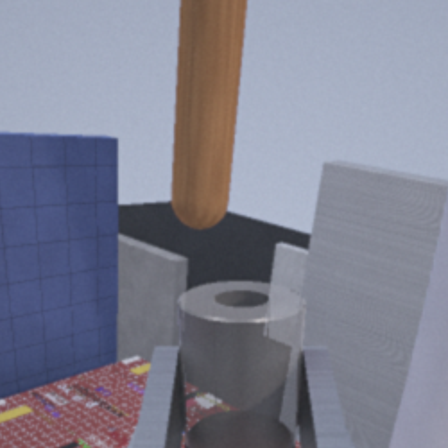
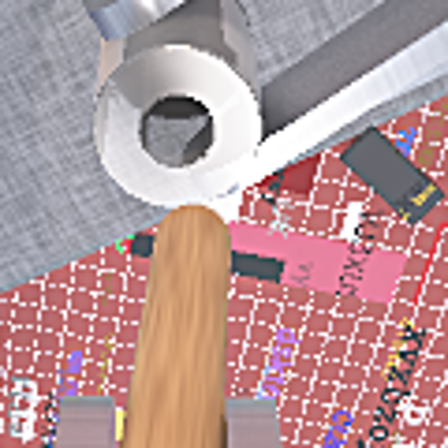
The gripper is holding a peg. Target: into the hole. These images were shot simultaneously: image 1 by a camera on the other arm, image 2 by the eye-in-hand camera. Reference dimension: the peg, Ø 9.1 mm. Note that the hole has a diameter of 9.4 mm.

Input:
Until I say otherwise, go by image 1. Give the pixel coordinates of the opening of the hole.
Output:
[241, 298]

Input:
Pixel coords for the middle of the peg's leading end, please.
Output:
[198, 227]

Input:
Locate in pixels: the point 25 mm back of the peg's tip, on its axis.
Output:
[210, 42]

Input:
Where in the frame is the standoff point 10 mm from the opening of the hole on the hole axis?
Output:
[242, 237]

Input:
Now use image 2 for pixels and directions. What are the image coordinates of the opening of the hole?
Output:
[176, 132]

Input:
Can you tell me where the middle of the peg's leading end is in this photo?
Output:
[194, 227]

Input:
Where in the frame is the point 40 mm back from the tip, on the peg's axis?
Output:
[174, 409]

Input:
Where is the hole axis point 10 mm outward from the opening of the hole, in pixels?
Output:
[177, 168]

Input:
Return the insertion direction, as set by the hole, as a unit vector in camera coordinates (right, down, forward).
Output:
[0.01, -0.66, 0.75]

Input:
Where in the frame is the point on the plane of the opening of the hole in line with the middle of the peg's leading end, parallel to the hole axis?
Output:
[193, 184]

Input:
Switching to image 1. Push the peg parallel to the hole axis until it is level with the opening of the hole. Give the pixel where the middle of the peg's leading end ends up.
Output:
[199, 295]

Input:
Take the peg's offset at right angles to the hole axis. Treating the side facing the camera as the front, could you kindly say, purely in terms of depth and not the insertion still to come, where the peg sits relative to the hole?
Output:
Behind it

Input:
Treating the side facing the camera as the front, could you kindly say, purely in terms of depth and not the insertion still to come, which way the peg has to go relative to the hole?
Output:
Toward the front

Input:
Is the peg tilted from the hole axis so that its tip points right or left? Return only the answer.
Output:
left

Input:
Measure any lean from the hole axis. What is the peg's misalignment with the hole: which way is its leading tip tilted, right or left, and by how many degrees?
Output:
Left, 6 degrees

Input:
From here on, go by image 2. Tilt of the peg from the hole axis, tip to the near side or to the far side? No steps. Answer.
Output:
far side
